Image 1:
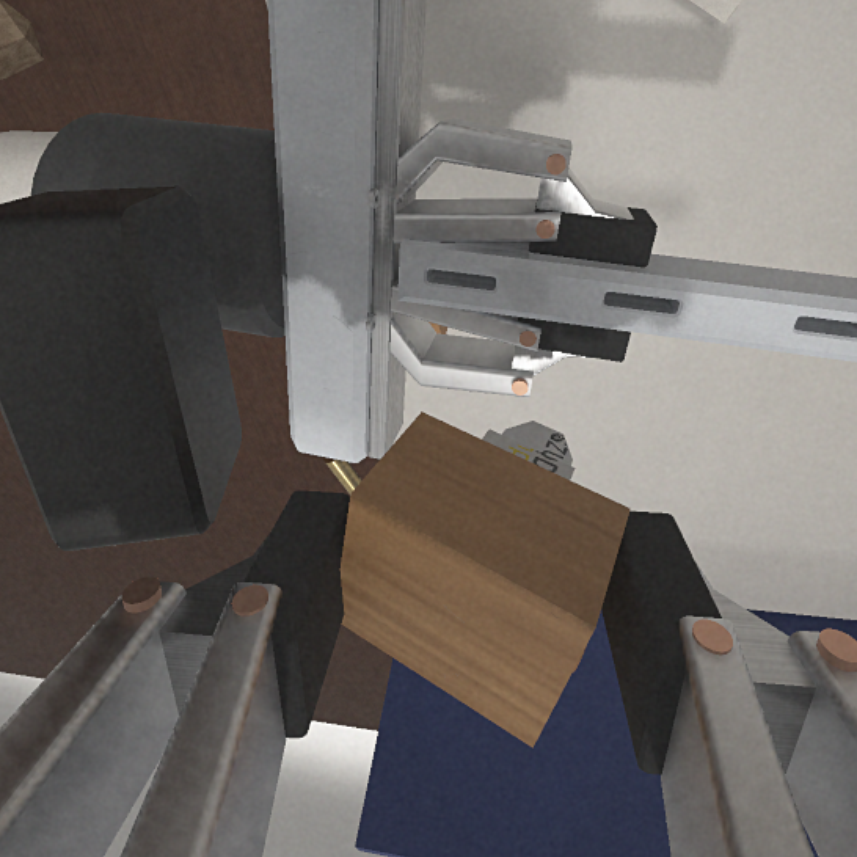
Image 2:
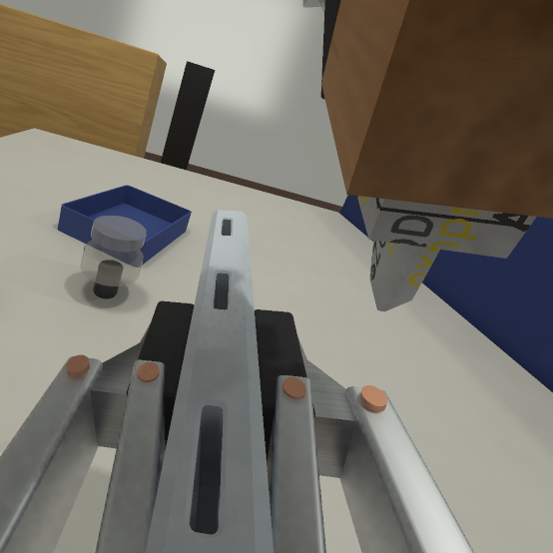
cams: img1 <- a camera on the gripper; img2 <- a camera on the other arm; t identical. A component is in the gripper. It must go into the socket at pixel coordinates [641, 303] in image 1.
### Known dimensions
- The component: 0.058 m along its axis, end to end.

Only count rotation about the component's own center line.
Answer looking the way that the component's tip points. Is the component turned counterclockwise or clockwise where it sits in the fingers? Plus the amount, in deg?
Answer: clockwise, 12°
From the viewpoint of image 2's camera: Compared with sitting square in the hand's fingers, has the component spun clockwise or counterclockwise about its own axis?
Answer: clockwise
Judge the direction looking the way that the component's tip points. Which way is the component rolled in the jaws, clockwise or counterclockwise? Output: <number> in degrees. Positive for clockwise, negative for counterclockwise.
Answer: 12
